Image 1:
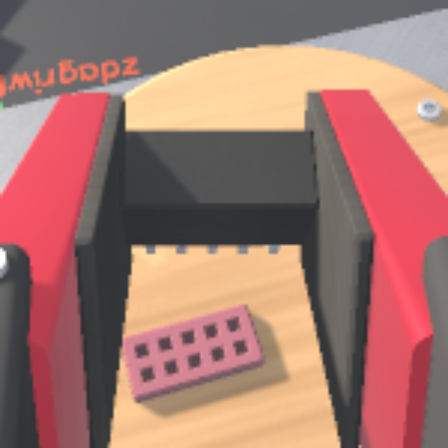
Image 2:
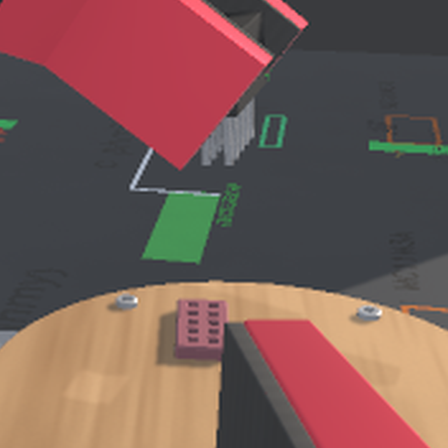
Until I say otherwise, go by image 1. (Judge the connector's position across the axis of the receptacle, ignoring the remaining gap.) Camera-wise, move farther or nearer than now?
Nearer
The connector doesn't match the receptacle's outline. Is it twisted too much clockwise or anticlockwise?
clockwise
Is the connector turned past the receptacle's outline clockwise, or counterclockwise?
clockwise
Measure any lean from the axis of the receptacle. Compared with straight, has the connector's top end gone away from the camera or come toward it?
Toward
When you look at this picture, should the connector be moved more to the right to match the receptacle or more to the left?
left
